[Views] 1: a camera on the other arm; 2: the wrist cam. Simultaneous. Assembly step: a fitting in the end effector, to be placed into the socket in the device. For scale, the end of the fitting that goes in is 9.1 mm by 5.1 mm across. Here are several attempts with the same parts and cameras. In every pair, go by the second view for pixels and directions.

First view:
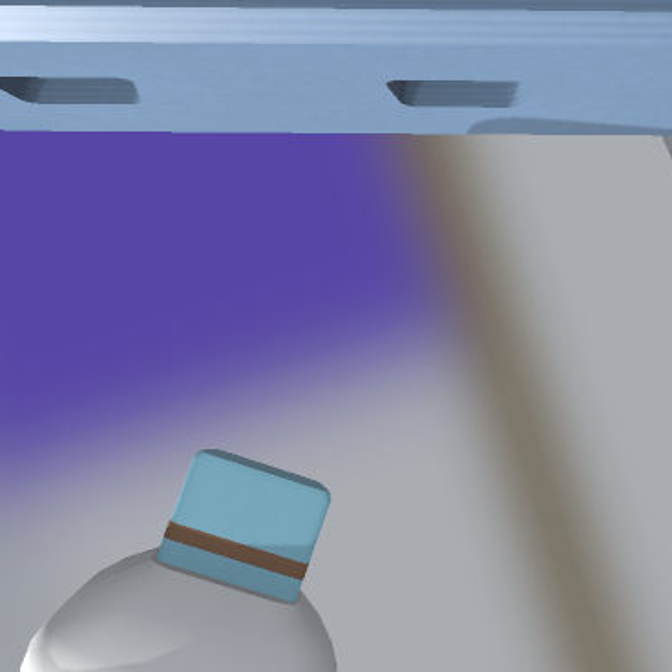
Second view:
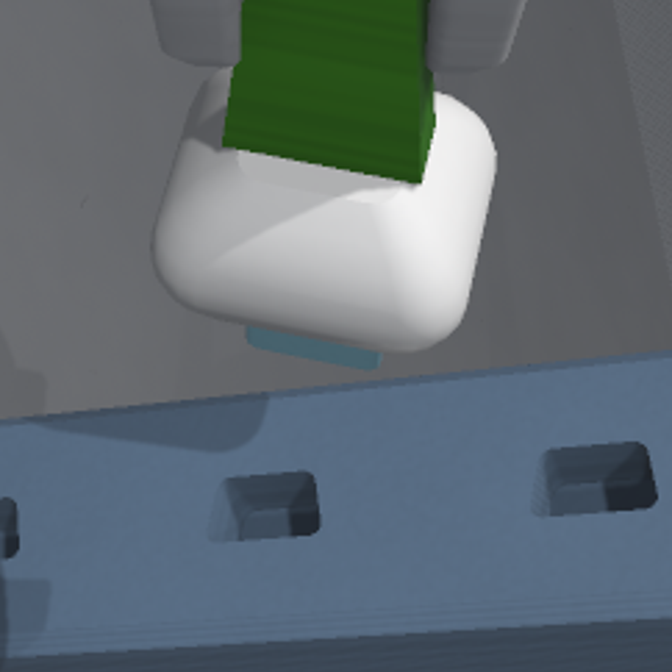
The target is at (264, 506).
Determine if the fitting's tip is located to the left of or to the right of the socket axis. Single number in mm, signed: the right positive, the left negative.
+12.4
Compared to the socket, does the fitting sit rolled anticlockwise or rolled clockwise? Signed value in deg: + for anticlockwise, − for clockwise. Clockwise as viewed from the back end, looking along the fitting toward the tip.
-10
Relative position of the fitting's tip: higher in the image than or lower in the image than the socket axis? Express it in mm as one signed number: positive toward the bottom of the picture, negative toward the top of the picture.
-0.4
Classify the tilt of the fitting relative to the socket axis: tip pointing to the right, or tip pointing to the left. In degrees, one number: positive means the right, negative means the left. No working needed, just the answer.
-18
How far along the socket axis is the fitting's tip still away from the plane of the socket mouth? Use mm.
25.4 mm

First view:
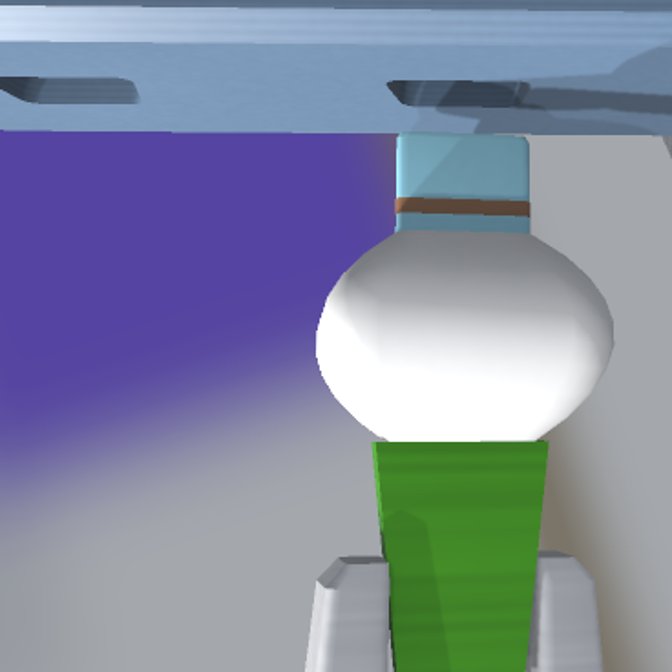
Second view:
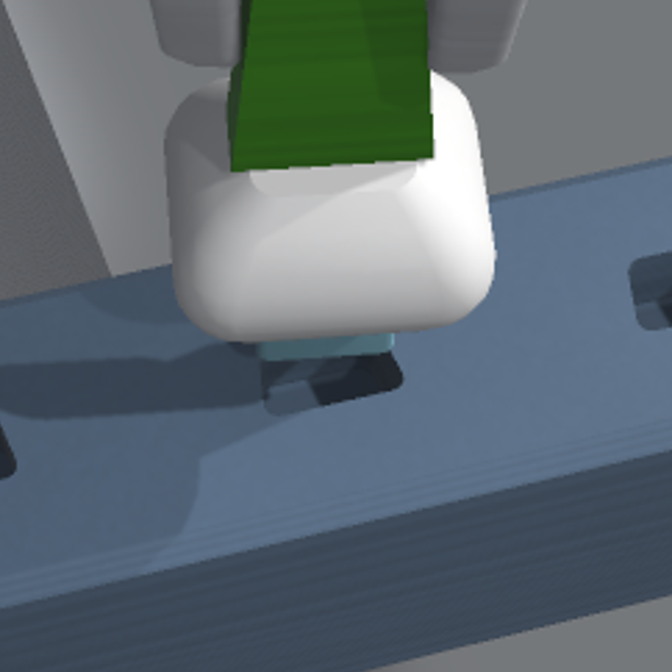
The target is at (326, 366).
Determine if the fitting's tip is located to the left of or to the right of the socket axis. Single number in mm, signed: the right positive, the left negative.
-0.5
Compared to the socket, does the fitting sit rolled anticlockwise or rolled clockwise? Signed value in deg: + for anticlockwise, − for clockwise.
-10
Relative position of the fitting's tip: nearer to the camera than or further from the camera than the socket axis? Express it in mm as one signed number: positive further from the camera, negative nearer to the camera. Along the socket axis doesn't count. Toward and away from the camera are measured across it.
+1.4
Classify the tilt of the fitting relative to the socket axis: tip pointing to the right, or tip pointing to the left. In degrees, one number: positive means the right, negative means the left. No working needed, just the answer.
+1
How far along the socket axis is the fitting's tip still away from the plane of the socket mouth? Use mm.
3.0 mm

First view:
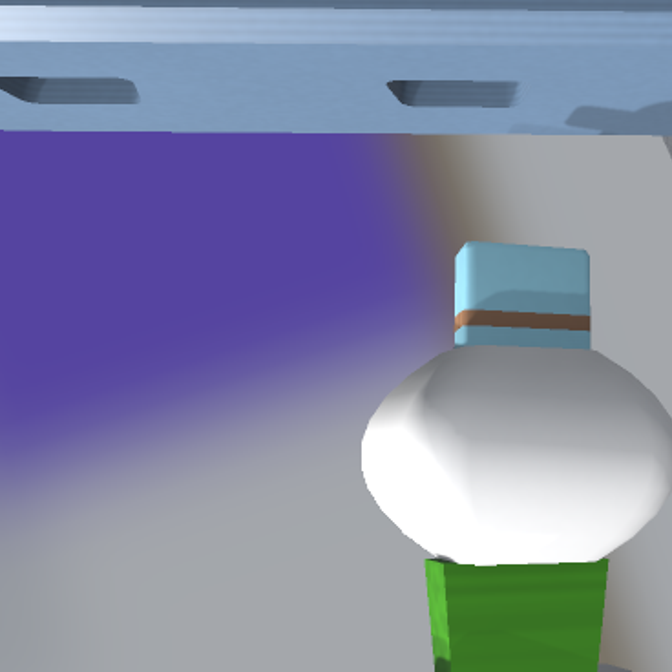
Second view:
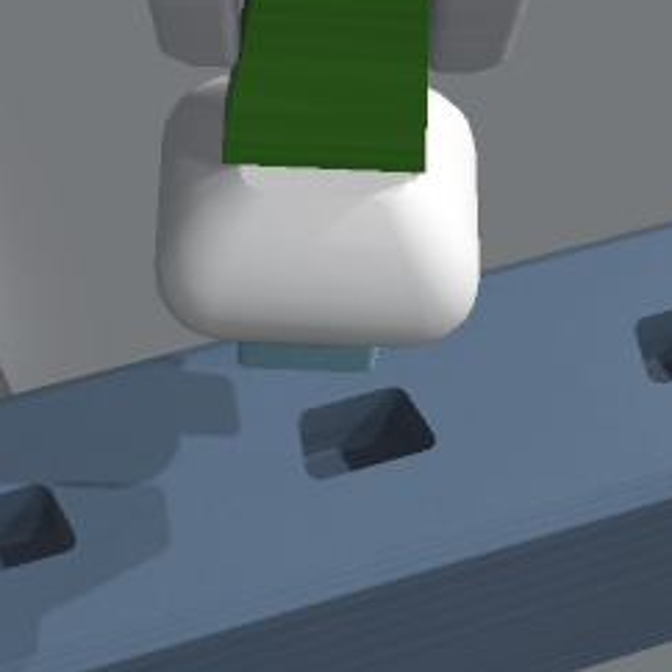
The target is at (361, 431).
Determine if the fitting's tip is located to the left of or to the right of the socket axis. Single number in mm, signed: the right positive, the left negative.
-4.7
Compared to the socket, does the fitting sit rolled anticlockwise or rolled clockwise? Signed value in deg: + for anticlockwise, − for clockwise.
-20
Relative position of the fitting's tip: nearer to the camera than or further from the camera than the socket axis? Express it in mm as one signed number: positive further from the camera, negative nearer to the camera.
+0.3
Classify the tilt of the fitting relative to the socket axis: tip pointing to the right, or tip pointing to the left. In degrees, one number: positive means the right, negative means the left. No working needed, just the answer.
0
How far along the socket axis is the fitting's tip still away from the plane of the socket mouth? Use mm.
10.6 mm

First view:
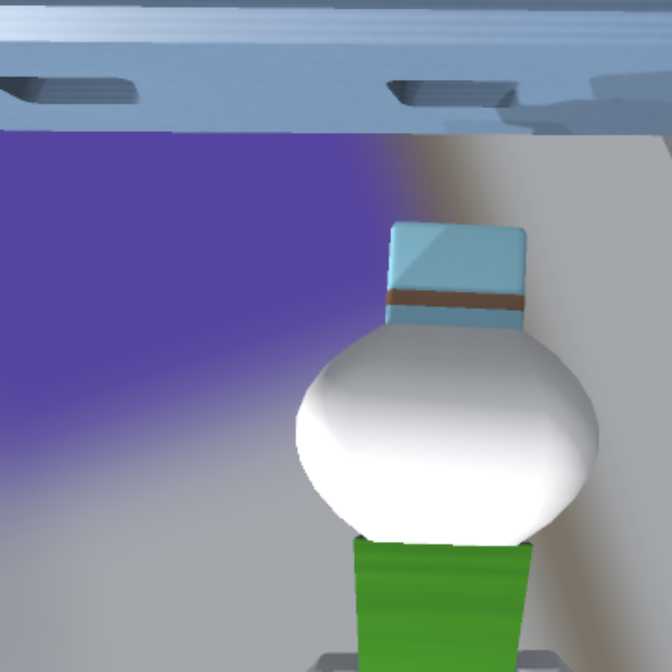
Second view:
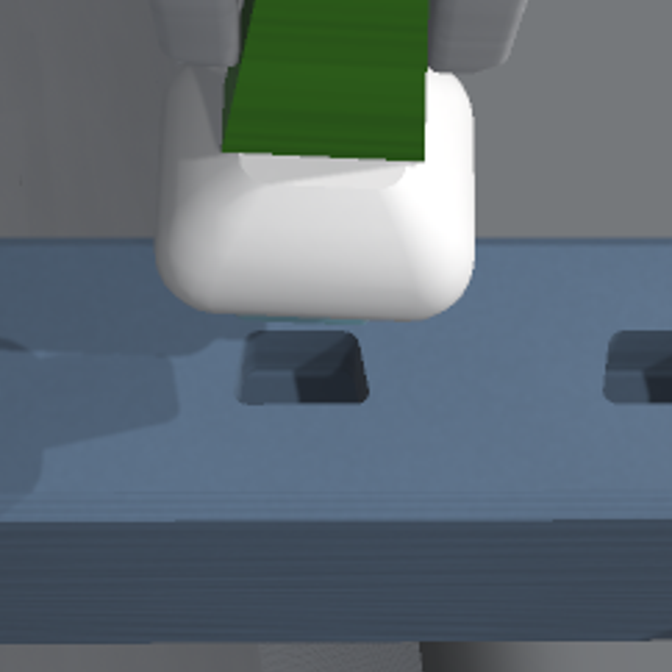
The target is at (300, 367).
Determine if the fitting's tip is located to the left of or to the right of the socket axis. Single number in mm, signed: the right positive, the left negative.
-0.2
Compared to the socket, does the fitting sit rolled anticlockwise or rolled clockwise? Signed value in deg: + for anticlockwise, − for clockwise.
-2
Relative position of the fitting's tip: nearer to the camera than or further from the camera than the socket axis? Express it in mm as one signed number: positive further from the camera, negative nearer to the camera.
+1.4
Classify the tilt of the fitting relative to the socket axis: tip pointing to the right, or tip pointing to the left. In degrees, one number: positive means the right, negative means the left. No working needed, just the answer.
-2
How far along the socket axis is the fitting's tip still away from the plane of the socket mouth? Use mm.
9.4 mm
